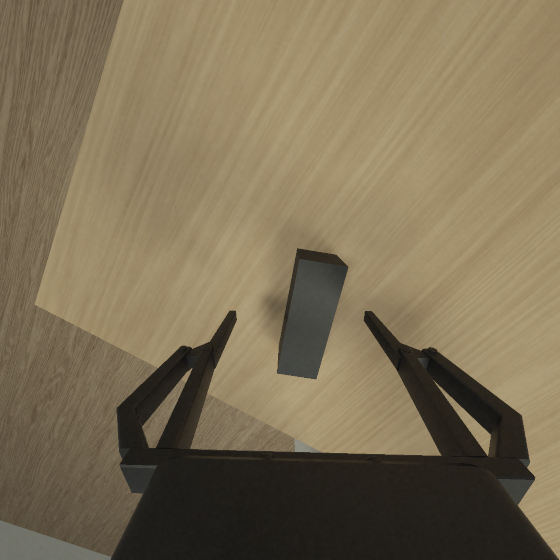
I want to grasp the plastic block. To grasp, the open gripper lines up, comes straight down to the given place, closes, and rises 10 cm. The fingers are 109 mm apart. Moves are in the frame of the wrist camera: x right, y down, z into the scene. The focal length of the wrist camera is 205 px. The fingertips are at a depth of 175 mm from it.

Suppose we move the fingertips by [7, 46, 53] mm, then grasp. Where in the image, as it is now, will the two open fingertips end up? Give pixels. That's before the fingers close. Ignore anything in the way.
[252, 348] and [351, 349]

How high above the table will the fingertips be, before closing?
24 mm

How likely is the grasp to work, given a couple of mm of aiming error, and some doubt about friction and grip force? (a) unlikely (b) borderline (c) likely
c
